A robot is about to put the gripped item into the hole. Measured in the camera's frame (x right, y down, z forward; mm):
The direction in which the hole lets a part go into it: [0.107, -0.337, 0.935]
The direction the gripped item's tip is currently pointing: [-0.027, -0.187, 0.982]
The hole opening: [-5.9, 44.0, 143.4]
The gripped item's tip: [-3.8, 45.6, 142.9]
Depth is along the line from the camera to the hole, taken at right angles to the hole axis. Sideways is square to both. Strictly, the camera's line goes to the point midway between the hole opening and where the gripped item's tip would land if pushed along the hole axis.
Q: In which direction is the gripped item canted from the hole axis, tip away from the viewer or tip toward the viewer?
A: away
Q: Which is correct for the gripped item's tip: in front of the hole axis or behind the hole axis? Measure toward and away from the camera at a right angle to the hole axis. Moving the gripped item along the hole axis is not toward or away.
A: behind
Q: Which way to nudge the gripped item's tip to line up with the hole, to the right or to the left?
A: left
